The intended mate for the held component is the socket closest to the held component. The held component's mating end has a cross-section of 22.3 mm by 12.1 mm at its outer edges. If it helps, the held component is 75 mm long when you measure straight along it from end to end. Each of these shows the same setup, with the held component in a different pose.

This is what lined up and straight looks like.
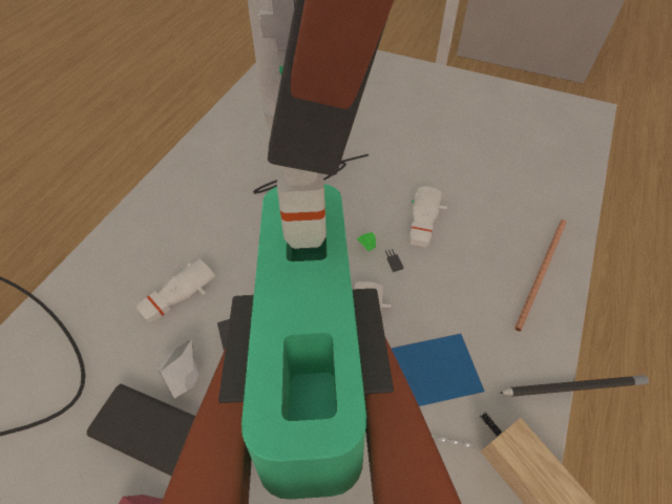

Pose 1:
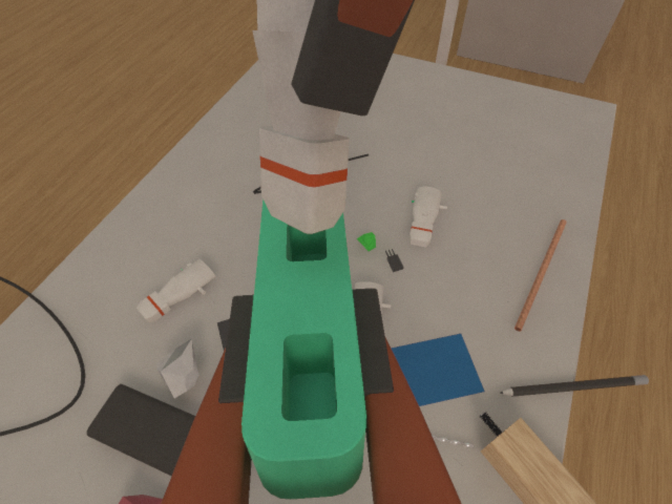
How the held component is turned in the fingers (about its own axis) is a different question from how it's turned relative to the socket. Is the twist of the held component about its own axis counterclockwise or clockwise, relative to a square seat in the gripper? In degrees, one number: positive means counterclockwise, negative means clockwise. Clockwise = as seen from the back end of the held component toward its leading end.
23.1
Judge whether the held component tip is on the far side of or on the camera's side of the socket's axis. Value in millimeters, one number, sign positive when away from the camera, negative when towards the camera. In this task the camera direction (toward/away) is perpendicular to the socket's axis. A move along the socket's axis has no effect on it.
-13.2
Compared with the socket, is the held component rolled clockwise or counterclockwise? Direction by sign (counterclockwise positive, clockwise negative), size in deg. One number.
38.5
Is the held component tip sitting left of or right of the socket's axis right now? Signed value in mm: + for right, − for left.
-0.9
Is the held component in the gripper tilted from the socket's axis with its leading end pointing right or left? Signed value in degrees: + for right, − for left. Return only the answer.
-5.5
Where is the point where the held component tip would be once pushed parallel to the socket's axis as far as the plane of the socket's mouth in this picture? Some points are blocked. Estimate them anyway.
(305, 265)
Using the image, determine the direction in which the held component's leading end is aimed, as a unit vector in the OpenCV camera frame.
[-0.05, 0.90, 0.44]
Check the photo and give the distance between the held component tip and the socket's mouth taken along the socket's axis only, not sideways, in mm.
17.6

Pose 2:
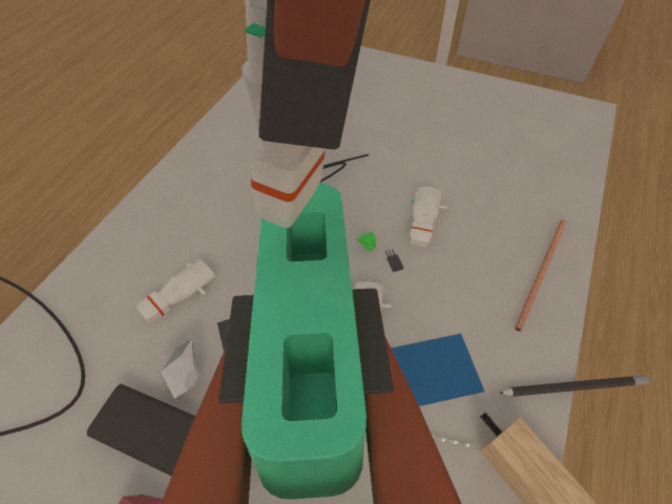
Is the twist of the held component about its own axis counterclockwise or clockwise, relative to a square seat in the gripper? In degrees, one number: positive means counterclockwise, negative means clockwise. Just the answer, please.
-25.4
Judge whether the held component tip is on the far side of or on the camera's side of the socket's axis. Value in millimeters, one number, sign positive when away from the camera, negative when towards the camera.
-1.0
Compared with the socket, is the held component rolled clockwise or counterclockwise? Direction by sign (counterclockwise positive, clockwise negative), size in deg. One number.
-25.8
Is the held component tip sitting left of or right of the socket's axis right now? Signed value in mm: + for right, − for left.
-4.6
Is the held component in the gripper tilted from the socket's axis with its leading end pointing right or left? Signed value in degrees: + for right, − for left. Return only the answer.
-6.8
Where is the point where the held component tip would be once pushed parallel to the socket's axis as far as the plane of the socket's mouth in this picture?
(291, 238)
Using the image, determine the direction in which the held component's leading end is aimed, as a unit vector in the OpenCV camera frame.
[-0.12, 0.63, 0.77]
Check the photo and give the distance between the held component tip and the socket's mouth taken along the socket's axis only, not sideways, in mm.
13.7
